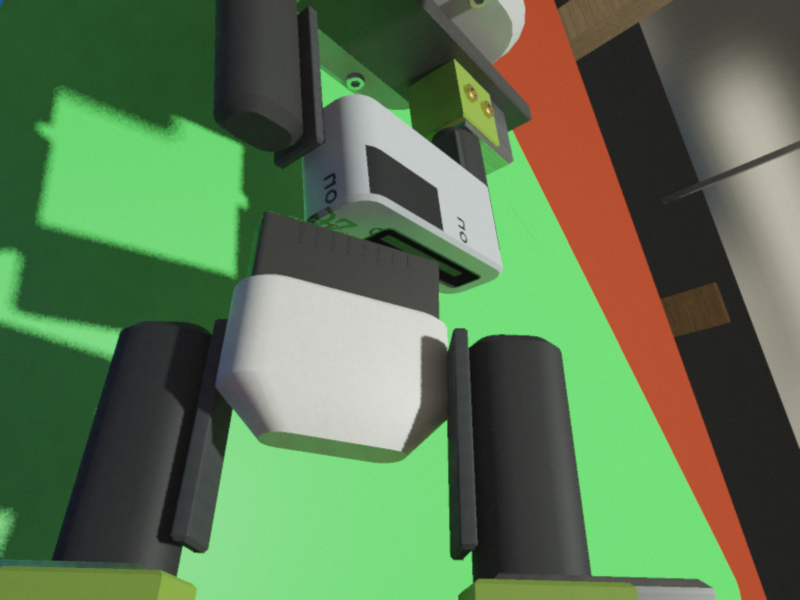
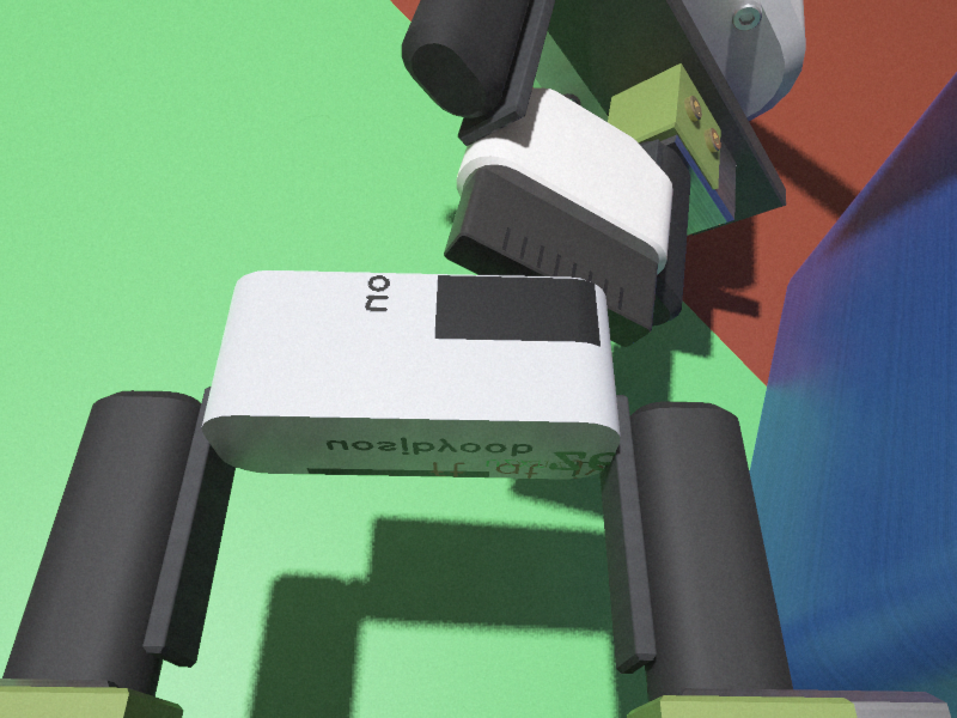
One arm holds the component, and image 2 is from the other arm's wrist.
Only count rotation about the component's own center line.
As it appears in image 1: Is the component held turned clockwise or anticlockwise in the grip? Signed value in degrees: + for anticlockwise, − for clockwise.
-23
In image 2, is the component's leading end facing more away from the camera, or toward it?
Toward
